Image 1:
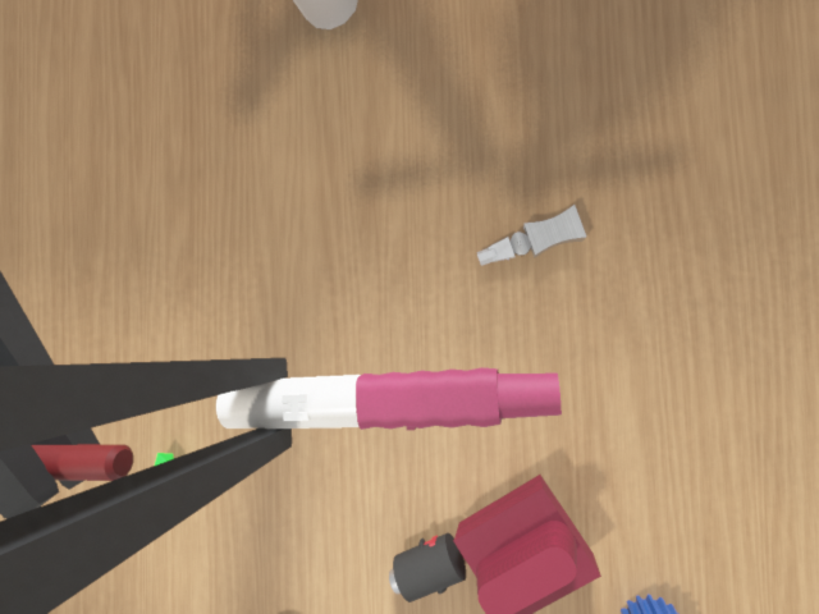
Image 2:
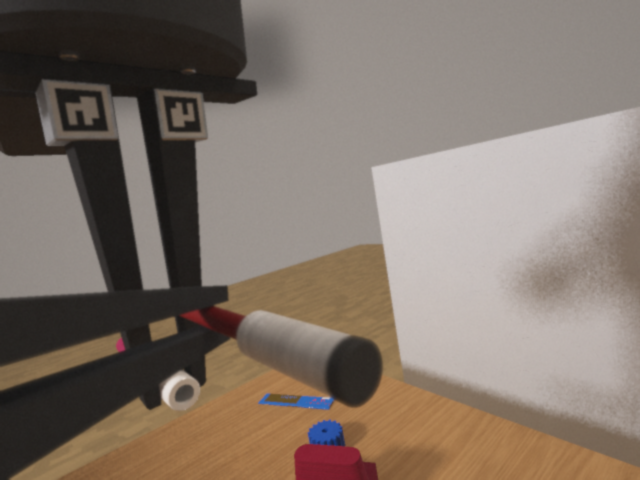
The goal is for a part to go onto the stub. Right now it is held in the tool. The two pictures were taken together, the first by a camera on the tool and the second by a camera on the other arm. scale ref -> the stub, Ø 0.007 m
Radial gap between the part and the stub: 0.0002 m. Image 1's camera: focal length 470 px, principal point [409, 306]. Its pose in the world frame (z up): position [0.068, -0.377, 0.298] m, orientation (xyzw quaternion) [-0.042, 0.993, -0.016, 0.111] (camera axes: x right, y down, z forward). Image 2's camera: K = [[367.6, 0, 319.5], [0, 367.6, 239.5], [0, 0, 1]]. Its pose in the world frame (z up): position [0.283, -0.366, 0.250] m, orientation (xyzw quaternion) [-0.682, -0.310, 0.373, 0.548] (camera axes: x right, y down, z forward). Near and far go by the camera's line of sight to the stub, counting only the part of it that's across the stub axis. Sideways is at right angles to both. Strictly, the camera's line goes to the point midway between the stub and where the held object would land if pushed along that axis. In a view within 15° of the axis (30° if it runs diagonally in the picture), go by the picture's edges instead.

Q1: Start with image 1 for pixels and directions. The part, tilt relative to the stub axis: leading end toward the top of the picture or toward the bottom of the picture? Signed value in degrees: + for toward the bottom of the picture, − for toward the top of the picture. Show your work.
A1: Leading end at [230, 405]
50 mm back along its center line: [411, 399]
If it were straight, that would be at [411, 398]
The difference has a component of 0.3 px toward the bottom of the picture
At about 4.23 px/mm, that's 0.3 / 4.23 = 0.1 mm
Its rear end leans asin(0.1 / 50) = 0° that way
So: 0
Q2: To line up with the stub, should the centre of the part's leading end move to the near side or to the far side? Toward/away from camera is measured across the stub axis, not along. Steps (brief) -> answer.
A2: Image 1: leading end at [230, 405], stub at [123, 462]
Image 2: leading end at [184, 394], stub at [183, 306]
Let g be the gap along the axis, d the offset away from image 1's camera, and s the offset downward in image 1
s ≈ -12.1 mm
In image 1 it looks 22.3 mm out along the axis: 0.71 g + 0.7 d + 0.05 s = 22.3
In image 2 it looks -13.7 mm out along the axis: 0.39 g - 0.7 d - 0.6 s = -13.7
Solving: g = 1.8 mm, d = 30.9 mm
So: near side
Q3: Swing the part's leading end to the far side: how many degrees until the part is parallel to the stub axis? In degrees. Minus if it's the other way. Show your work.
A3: Leading end at [230, 405]
50 mm back along its center line: [411, 399]
If it were straight, that would be at [411, 398]
The difference has a component of 0.0 px to the near side
At about 1.06 px/mm, that's 0.0 / 1.06 = 0.0 mm
Its rear end leans asin(0.0 / 50) = 0° that way
So: 0
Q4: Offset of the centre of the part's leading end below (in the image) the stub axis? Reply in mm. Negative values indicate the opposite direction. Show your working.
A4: Leading end at [230, 405], stub at [123, 462]
Gap along the axis ≈ 1.7 mm
Pushed straight on, it lands at [224, 405]
Its miss has a component of 53.8 px toward the top of the picture
Scale that way ≈ 4.44 px/mm
Offset = 53.8 / 4.44 = 12.1 mm
So: -12.1
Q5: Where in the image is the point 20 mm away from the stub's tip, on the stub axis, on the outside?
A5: [210, 462]
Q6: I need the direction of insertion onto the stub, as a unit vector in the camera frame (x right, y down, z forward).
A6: [-0.97, 0.08, 0.24]
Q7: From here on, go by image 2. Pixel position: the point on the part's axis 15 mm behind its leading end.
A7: [170, 382]
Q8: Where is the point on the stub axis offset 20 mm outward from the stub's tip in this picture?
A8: [165, 299]
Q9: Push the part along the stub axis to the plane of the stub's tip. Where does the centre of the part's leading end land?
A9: [186, 395]
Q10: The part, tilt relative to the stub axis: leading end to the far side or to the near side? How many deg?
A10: 0°
